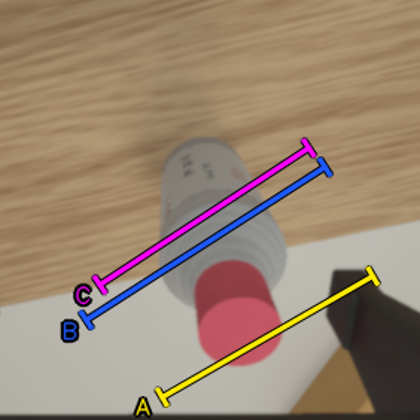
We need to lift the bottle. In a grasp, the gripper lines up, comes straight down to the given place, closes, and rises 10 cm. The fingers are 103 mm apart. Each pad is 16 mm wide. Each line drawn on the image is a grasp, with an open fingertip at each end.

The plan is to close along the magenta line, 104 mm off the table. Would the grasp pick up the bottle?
No.
